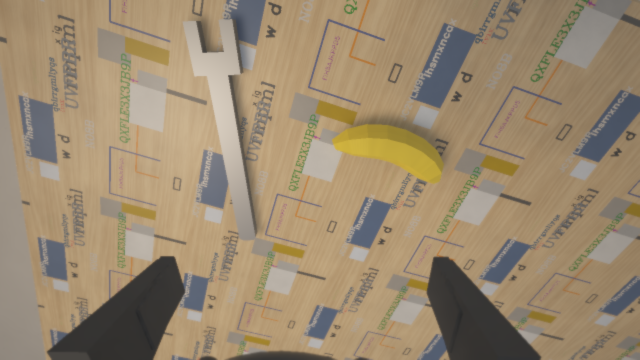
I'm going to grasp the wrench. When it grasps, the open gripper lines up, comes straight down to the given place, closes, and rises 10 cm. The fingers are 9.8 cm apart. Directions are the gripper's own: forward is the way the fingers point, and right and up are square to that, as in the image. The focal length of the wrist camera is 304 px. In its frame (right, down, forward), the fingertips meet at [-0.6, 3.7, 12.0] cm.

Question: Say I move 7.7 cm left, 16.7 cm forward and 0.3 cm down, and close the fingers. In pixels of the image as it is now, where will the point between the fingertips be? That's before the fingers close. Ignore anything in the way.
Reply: [230, 139]

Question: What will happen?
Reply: It's held firmly, and lifts cleanly.

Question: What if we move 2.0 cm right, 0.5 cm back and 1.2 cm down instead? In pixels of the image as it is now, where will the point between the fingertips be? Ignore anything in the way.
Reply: [354, 306]

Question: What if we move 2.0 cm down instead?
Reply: [305, 310]

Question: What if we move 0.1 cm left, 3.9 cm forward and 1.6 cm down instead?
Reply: [307, 244]

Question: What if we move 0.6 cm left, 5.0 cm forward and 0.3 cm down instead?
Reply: [299, 210]

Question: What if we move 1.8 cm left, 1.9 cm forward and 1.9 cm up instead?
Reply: [262, 209]

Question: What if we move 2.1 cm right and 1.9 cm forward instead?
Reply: [354, 243]

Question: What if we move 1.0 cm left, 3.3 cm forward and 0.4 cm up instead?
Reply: [287, 219]

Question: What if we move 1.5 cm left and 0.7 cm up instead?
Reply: [265, 260]
